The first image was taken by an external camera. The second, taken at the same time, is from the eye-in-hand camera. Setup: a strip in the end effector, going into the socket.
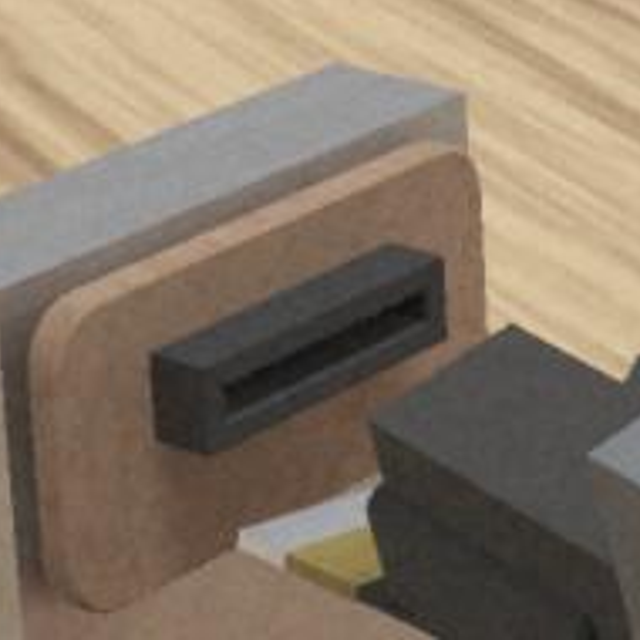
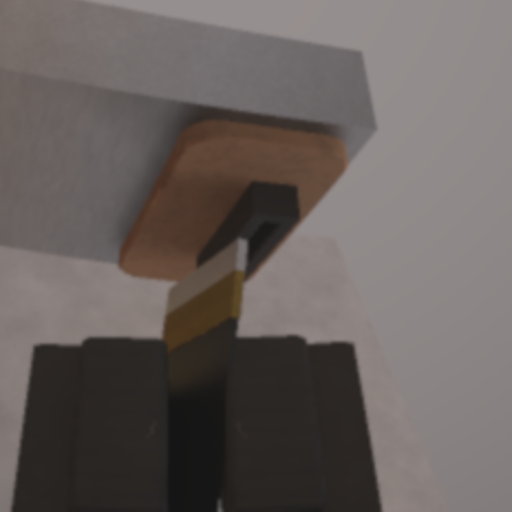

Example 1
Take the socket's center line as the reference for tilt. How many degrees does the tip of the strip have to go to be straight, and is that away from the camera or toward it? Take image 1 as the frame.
5°, away from the camera
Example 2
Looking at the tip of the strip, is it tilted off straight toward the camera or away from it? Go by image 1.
Toward
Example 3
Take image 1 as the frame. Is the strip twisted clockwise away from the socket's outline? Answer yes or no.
Yes
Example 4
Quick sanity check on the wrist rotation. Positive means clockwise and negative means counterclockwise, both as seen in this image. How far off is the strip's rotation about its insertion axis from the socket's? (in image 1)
10°
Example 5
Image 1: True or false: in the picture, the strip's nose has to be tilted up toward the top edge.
False
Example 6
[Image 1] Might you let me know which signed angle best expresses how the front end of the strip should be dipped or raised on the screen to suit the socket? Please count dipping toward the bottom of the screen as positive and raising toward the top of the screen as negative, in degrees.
+5°
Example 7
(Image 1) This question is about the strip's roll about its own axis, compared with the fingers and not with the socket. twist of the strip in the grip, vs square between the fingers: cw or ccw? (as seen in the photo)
cw
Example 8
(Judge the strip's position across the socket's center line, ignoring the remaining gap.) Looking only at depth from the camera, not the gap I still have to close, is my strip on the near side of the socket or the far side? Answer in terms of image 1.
It's on the near side.
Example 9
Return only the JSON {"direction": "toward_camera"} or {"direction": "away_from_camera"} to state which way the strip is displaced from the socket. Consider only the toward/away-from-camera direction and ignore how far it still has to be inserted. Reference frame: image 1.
{"direction": "toward_camera"}
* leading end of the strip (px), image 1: (333, 508)
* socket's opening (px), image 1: (330, 353)
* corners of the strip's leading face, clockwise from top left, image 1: (239, 530), (423, 471), (421, 487), (236, 547)
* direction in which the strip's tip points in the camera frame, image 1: [-0.77, -0.23, 0.59]
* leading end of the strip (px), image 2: (205, 267)
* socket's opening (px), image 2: (244, 256)
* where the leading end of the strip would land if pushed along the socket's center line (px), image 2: (204, 231)
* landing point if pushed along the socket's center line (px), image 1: (276, 489)
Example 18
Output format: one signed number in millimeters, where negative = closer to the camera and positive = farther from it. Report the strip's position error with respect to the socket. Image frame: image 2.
-8
